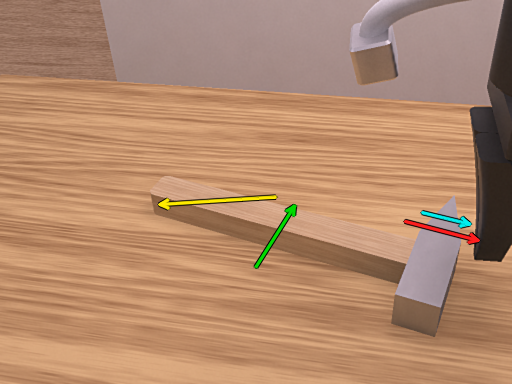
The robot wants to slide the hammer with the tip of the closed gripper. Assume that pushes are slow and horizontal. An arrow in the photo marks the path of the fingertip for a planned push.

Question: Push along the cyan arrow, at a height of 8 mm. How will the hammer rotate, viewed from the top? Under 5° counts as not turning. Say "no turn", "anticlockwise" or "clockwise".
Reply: clockwise
